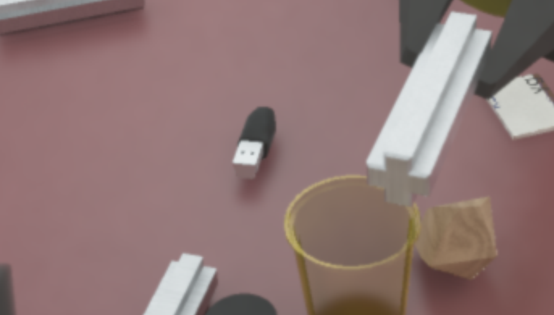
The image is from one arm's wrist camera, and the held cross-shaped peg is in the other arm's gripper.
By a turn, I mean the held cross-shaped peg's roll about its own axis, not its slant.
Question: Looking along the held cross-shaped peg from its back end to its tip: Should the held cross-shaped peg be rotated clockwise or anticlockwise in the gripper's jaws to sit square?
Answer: Anticlockwise
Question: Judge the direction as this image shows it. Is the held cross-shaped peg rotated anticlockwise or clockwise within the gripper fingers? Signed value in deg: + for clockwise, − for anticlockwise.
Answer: -17
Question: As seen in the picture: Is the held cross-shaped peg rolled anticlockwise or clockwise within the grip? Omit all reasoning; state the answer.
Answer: Anticlockwise
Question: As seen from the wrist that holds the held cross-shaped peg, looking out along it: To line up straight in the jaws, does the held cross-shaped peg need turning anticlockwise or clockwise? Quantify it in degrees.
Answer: 17° anticlockwise
